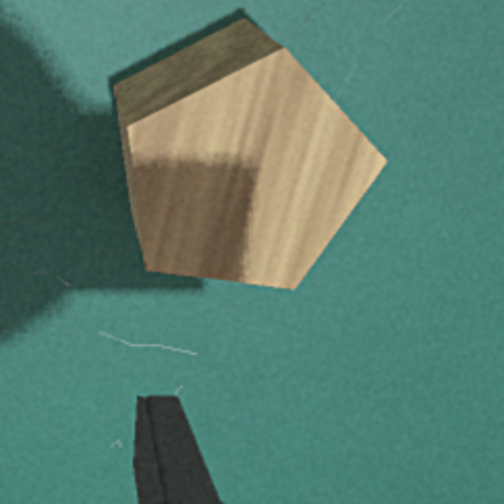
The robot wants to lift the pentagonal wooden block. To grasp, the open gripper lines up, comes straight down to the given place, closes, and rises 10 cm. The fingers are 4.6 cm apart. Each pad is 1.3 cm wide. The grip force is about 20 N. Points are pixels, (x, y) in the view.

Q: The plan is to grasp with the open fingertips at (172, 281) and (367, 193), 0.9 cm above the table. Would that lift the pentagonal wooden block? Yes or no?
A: No
